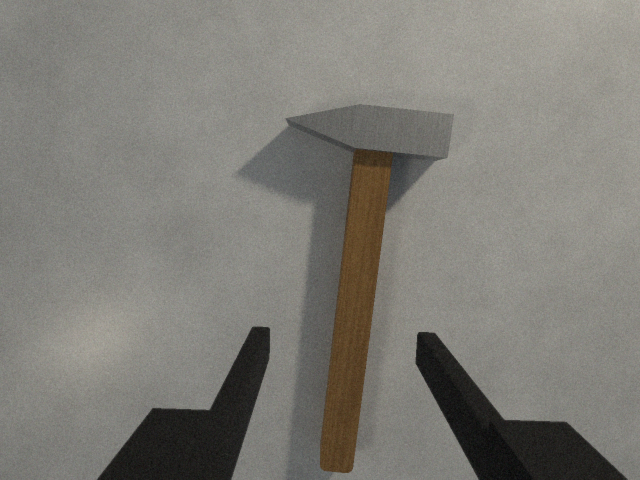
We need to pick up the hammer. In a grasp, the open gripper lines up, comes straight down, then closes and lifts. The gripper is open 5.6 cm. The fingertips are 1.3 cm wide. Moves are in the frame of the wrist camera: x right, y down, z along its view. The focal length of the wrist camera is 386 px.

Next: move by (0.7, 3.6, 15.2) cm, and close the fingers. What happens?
It swings in the fingers, since they grip too far from its center of mass.

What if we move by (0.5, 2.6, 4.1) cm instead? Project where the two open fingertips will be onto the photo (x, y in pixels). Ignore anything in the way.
(290, 374) and (404, 378)

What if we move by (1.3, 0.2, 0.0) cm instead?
(302, 348) and (448, 353)

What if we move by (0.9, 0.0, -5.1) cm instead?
(281, 396) and (502, 403)

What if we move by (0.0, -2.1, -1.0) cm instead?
(266, 290) and (422, 295)

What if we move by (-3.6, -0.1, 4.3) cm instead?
(208, 317) and (321, 321)

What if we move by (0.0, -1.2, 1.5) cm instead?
(274, 305) and (406, 310)

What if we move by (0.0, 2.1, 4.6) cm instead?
(282, 360) and (392, 364)

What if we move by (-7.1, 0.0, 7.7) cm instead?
(165, 307) and (260, 310)
